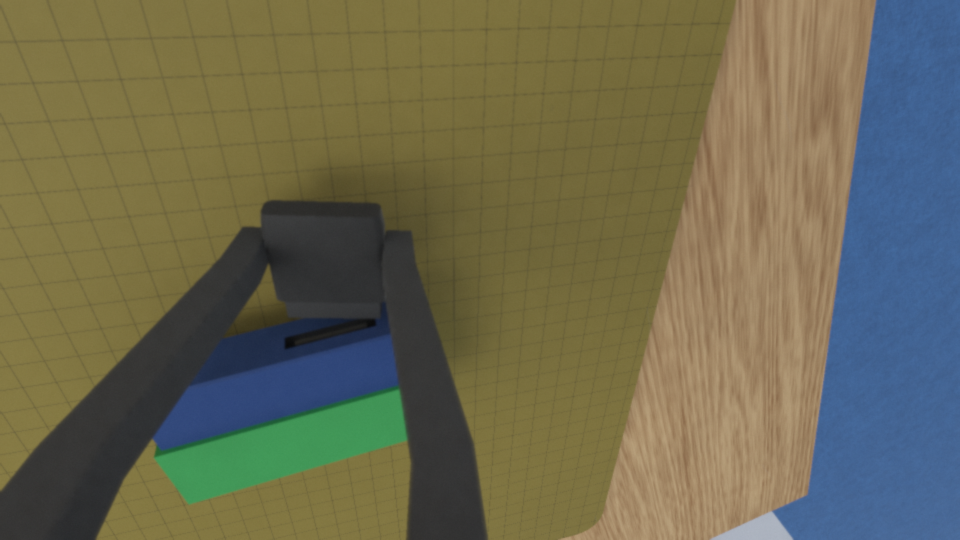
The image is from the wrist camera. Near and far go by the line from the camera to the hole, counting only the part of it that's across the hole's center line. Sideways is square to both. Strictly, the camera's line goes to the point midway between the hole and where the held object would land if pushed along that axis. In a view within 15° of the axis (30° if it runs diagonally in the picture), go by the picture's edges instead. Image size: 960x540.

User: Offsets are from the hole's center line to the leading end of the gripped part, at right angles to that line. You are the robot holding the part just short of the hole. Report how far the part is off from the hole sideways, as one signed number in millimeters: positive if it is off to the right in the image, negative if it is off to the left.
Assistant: +3.9 mm
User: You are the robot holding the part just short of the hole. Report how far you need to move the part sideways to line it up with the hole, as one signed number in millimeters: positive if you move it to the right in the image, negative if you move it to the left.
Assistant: -3.9 mm
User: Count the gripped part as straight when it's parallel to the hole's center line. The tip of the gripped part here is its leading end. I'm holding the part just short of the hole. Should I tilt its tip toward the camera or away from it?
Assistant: Toward the camera.
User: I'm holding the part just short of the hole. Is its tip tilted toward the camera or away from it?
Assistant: Away from the camera.
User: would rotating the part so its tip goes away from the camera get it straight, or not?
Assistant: no
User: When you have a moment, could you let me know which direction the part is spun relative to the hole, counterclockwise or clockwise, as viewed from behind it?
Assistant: Clockwise
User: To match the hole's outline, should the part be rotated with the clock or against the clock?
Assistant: against
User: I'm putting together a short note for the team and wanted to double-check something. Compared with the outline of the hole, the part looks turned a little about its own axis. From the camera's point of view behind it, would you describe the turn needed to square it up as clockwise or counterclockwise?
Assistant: Counterclockwise
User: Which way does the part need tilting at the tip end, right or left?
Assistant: Right
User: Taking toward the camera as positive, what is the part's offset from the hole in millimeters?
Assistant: -2.6 mm
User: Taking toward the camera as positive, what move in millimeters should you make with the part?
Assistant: 2.6 mm
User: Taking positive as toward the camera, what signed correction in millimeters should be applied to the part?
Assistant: +2.6 mm
